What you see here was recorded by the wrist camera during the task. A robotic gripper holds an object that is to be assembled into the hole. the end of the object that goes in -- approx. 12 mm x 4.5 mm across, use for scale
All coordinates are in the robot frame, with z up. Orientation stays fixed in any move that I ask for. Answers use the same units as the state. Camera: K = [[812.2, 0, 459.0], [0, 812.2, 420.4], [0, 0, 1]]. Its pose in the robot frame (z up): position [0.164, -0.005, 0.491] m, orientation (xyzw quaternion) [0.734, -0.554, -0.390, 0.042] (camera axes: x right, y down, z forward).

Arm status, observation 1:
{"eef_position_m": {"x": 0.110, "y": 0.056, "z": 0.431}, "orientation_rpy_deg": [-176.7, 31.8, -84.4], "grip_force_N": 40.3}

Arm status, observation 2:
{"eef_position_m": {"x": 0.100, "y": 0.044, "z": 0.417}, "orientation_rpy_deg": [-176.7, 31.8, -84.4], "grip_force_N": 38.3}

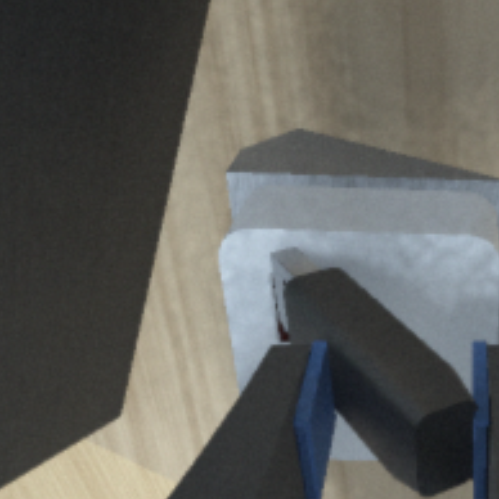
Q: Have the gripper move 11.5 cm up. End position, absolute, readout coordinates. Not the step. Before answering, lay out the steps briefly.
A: Now at {"x": 0.100, "y": 0.044, "z": 0.417}
Move by {"x": 0.000, "y": 0.000, "z": 0.115}
x: 0.100 + 0.000 = 0.100
y: 0.044 + 0.000 = 0.044
z: 0.417 + 0.115 = 0.532
=> {"x": 0.100, "y": 0.044, "z": 0.532}
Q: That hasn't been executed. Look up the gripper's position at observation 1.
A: {"x": 0.110, "y": 0.056, "z": 0.431}
